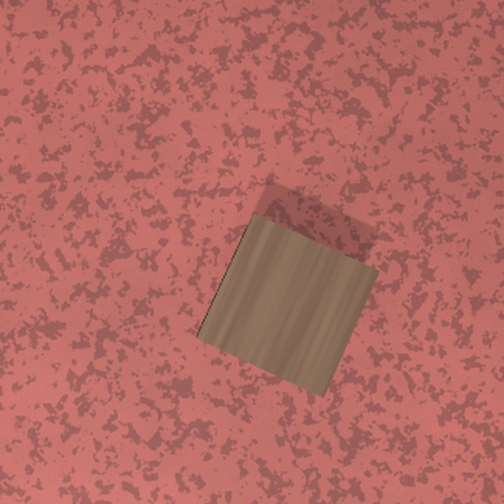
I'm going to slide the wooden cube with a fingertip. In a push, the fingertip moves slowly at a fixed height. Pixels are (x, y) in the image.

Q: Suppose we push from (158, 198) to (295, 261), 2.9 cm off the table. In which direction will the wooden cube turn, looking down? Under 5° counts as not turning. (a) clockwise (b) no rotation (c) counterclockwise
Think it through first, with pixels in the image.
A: In the image, it goes mostly right.
The center of mass is at (279, 305).
The push's line passes above the center of mass.
Pushing right, above the center of mass, turns it clockwise.
Answer: a
